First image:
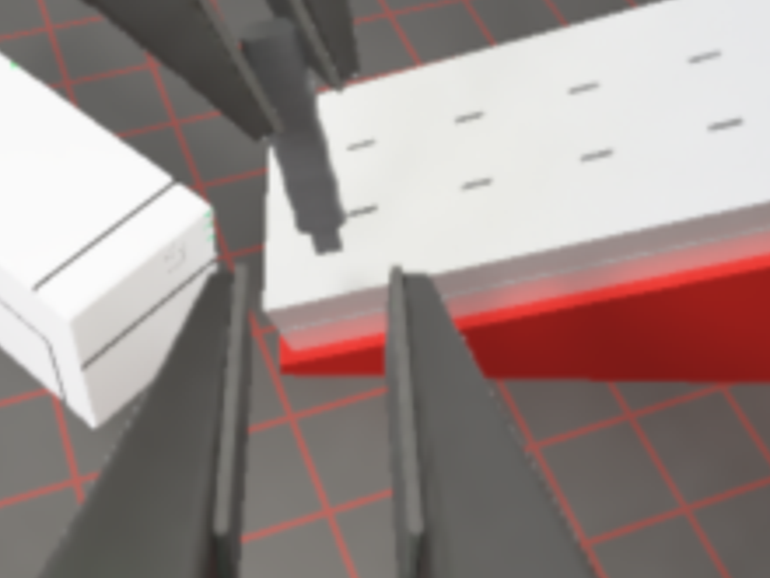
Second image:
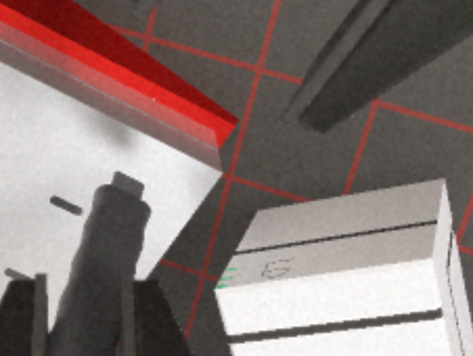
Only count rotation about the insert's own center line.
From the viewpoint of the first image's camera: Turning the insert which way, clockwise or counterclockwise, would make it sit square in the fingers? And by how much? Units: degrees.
counterclockwise, 25°
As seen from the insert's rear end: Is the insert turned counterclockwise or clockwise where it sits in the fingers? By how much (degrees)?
clockwise, 25°
